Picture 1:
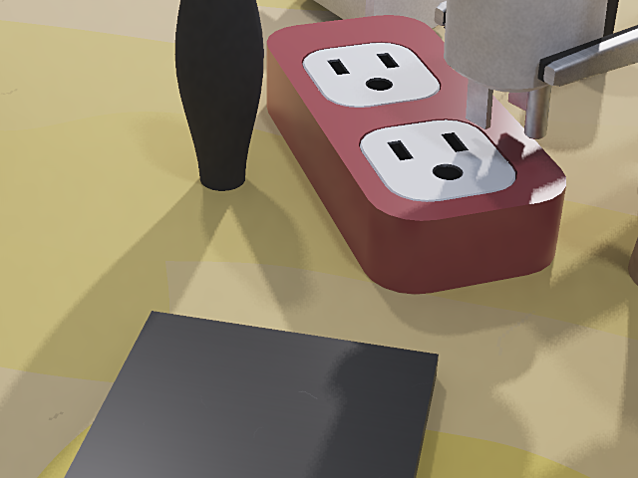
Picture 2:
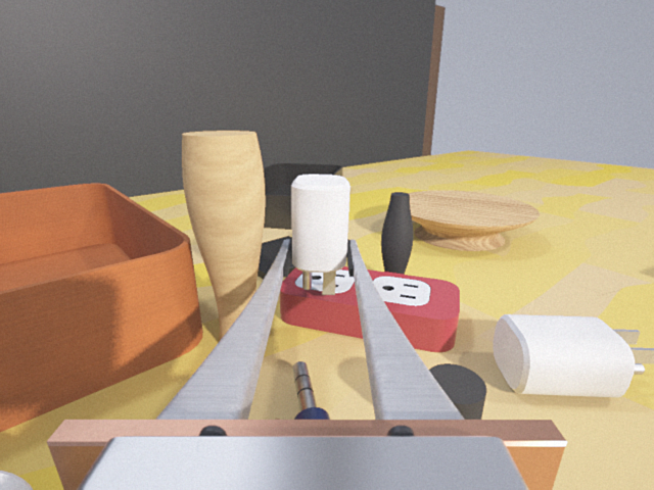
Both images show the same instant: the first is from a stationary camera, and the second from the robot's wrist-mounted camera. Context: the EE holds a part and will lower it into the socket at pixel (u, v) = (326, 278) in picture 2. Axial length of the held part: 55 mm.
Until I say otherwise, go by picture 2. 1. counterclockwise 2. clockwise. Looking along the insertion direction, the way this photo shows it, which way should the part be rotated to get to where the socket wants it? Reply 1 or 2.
2

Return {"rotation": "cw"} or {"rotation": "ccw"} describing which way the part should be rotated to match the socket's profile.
{"rotation": "cw"}

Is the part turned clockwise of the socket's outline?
No.

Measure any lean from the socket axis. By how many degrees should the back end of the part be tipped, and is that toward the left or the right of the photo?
1.7°, toward the left.

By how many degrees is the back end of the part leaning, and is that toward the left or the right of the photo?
1.7°, toward the right.

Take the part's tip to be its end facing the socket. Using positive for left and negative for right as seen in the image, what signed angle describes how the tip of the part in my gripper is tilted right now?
1.7°

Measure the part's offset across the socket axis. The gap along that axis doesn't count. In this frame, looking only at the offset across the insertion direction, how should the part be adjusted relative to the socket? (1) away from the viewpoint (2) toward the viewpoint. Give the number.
1

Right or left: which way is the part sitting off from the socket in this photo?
left
